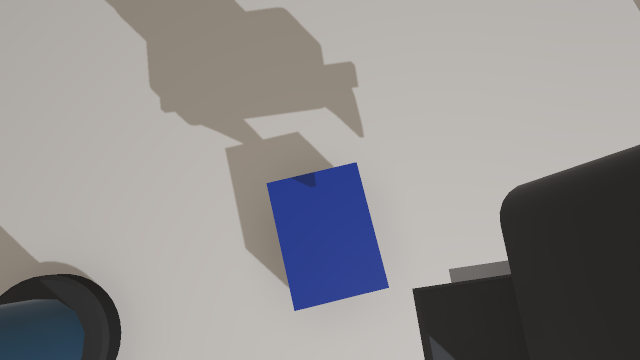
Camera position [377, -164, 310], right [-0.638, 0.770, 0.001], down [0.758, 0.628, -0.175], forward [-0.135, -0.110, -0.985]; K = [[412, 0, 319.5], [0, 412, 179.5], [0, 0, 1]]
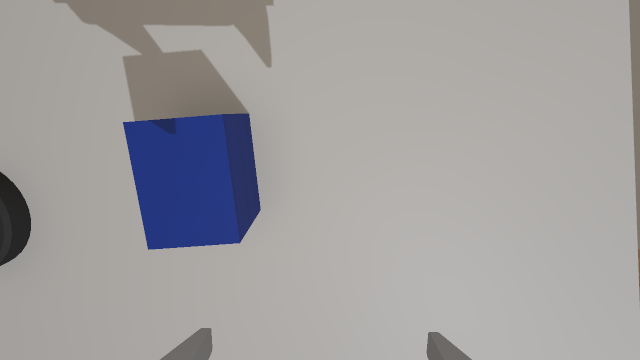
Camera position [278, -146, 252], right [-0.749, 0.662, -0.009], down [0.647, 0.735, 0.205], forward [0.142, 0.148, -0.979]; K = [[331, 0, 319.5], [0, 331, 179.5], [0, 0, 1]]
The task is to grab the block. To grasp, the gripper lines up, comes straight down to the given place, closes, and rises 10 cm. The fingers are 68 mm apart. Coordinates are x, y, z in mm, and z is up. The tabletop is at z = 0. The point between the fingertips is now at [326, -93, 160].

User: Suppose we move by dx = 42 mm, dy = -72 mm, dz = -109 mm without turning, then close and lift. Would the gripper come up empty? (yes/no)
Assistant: no
